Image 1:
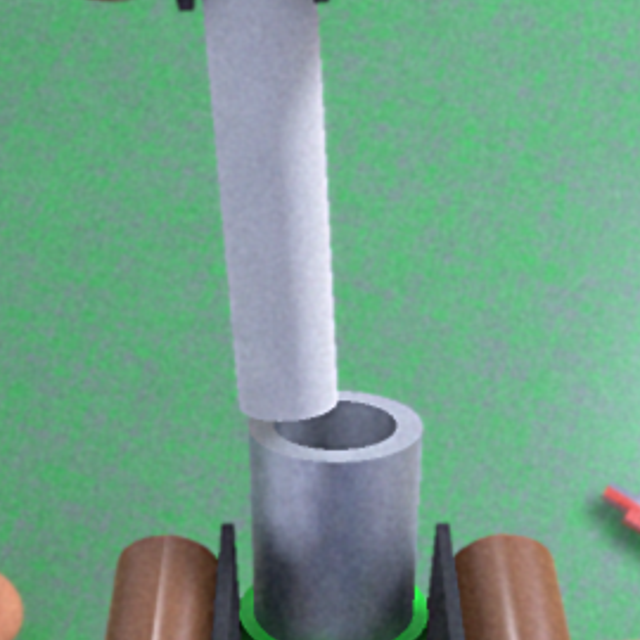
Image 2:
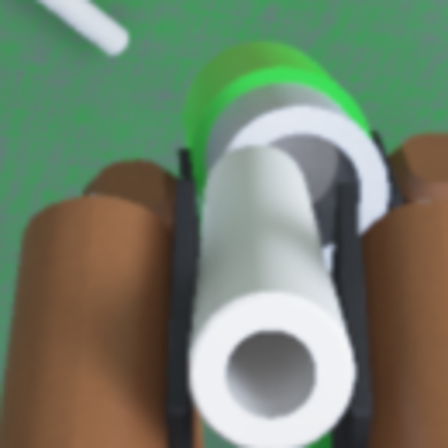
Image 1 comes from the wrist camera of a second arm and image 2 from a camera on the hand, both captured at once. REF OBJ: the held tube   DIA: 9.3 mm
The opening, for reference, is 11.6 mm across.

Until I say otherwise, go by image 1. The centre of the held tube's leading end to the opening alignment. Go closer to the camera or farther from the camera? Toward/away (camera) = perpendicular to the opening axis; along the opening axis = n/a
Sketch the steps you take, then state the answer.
Image 1: leading end at (288, 402), opening at (335, 424)
Image 2: leading end at (255, 193), opening at (301, 193)
Let g be the gap along the axis, d the offset away from image 1's camera, and s the offset to the right in image 1
s ≈ -4.4 mm
In image 1 it looks 2.0 mm out along the axis: 0.91 g + 0.4 d + 0.01 s = 2.0
In image 2 it looks -2.0 mm out along the axis: 0.21 g - 0.89 d + 0.4 s = -2.0
Solving: g = 1.9 mm, d = 0.7 mm
=> Closer
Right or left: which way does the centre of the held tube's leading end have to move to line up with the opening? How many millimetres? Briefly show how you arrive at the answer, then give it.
Leading end at (288, 402), opening at (335, 424)
Gap along the axis ≈ 1.9 mm
Pushed straight in, it lands at (288, 420)
Its miss has a component of 46.8 px left
Scale that way ≈ 10.57 px/mm
Offset = 46.8 / 10.57 = 4.4 mm
=> 4.4 mm right
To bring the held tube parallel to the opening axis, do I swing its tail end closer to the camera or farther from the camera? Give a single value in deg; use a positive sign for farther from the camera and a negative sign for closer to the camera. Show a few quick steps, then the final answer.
Leading end at (288, 402)
30 mm back along its center line: (264, 62)
If it were straight, that would be at (284, 62)
The difference has a component of 0.9 px farther from the camera
At about 1.5 px/mm, that's 0.9 / 1.5 = 0.6 mm
Its tail end leans asin(0.6 / 30) = 1° that way, so its leading end points closer to the camera
=> -1
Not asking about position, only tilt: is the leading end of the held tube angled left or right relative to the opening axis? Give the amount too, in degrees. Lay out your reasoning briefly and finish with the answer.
Leading end at (288, 402)
30 mm back along its center line: (264, 62)
If it were straight, that would be at (284, 62)
The difference has a component of 20.5 px left
At about 12.19 px/mm, that's 20.5 / 12.19 = 1.7 mm
Its tail end leans asin(1.7 / 30) = 3° that way, so its leading end points right
=> 3° right
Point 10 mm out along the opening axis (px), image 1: (336, 322)
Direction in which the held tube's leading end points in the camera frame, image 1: [0.06, 0.89, 0.44]
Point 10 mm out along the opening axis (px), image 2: (312, 214)
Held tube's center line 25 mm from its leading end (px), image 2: (260, 247)
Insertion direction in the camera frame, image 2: [-0.07, -0.15, 0.99]
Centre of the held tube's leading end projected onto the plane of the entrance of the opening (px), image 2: (253, 190)
